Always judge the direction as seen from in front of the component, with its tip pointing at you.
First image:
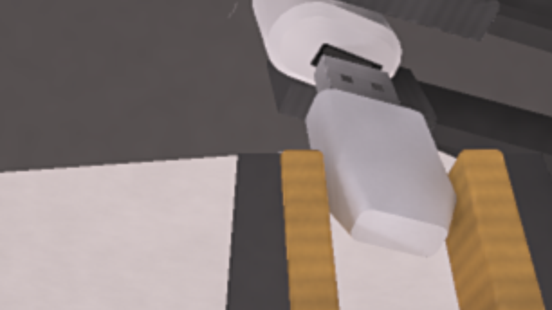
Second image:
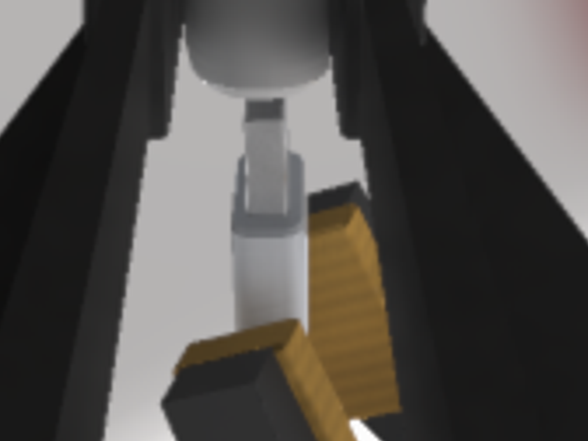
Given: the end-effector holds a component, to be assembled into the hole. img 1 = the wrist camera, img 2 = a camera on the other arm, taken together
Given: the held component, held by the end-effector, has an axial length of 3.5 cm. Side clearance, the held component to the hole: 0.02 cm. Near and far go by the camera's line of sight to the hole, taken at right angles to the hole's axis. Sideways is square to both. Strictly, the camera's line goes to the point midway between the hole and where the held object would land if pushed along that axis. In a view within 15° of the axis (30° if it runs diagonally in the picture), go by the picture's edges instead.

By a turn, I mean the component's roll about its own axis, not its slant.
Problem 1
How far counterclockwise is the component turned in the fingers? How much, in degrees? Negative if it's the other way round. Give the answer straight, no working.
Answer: +17

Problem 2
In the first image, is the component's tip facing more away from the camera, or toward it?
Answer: away
